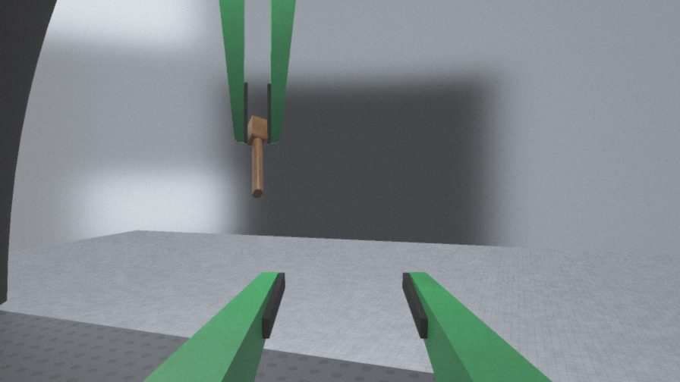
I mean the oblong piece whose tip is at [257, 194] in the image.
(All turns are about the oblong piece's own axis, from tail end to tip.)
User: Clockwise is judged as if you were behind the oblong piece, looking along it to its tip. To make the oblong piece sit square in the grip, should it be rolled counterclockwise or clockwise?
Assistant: Clockwise
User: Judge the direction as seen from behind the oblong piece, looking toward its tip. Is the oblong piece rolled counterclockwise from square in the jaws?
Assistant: Yes
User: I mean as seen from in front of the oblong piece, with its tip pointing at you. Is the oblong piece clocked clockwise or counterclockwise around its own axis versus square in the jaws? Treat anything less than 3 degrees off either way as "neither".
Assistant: Clockwise
